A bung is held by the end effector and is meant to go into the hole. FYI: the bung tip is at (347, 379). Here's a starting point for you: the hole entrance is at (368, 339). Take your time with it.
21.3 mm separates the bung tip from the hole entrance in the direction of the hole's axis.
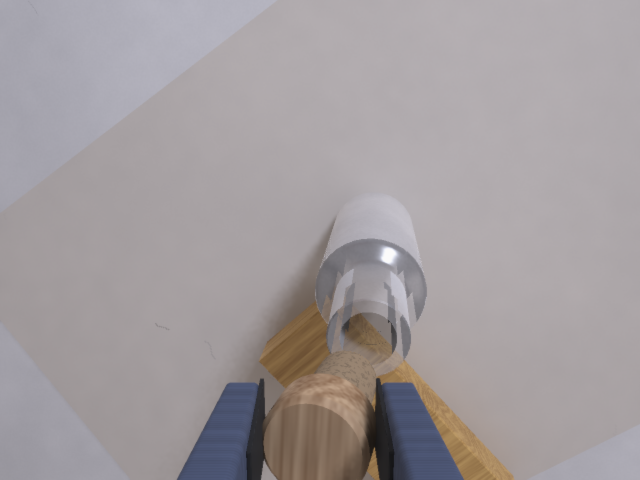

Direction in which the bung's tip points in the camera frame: [0.25, -0.20, 0.95]
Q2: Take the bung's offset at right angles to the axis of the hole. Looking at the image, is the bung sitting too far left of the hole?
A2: Yes
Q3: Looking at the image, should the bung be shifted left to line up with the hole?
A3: No
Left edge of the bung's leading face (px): (318, 374)
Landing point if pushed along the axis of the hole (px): (351, 336)
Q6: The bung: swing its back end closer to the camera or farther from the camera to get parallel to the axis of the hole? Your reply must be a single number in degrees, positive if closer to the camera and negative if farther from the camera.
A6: -2.2
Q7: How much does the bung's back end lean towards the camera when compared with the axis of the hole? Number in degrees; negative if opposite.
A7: 2.2
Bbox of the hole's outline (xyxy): [339, 312, 397, 365]
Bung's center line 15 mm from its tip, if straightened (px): (342, 419)
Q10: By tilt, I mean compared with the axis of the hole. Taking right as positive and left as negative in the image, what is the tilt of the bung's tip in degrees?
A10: 8.9°
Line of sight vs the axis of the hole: 24.0 deg
